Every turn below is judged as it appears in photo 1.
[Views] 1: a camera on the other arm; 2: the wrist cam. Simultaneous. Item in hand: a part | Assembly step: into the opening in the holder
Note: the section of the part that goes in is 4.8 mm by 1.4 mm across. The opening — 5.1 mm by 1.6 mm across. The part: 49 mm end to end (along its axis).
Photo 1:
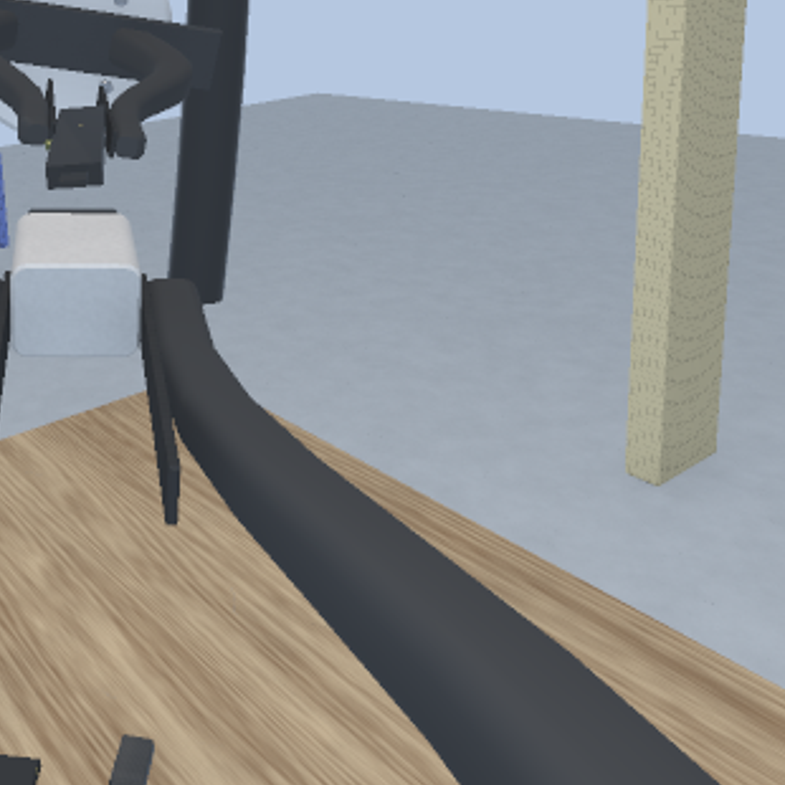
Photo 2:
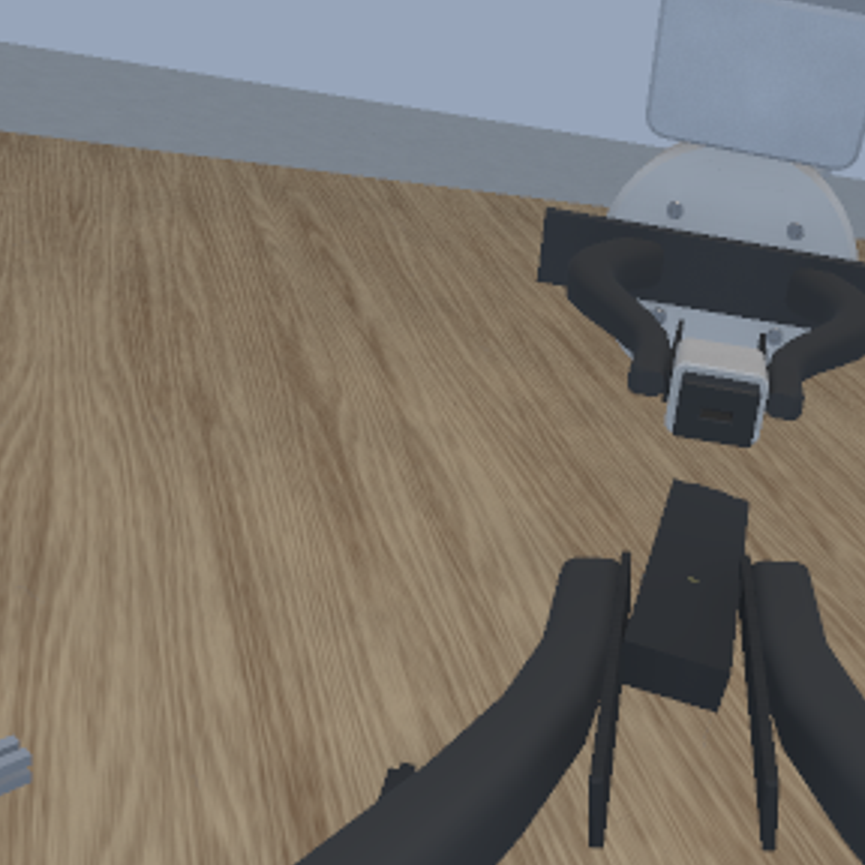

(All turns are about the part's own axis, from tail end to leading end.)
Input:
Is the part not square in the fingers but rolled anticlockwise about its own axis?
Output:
yes
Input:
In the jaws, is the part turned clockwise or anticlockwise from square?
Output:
anticlockwise
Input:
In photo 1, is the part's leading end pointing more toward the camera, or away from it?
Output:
toward
